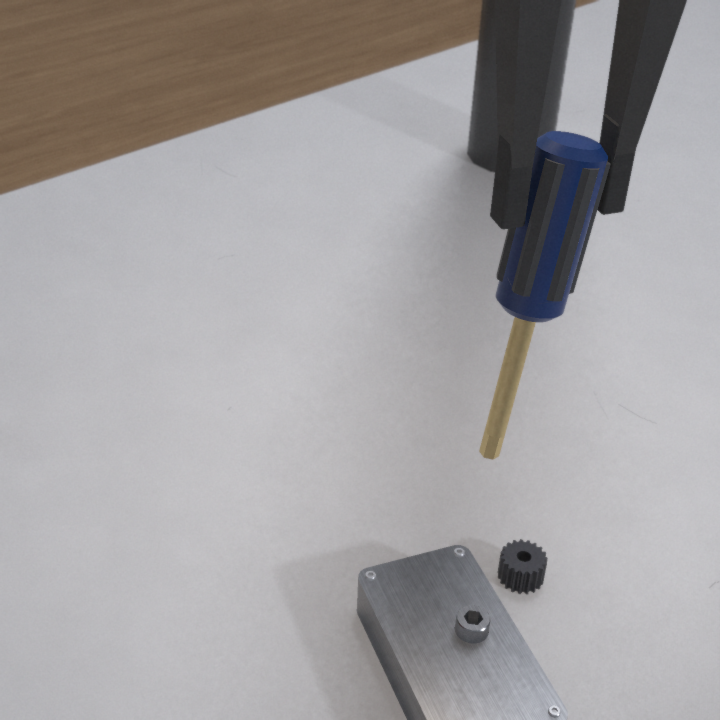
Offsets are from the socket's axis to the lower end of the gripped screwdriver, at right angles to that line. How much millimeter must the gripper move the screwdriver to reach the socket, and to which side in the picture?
2.8 mm to the right

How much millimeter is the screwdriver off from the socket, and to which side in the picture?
2.8 mm to the left

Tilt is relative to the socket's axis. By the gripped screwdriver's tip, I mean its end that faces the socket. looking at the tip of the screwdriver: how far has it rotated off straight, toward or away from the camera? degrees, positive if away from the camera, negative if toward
-10°

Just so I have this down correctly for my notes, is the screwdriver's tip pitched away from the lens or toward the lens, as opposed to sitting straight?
Toward

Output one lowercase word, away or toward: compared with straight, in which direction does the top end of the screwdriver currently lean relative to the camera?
away

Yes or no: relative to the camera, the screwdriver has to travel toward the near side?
Yes

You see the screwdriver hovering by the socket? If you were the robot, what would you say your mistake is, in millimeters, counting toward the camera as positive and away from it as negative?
-2.1 mm

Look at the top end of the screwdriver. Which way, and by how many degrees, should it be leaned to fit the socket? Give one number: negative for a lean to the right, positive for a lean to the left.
+6°
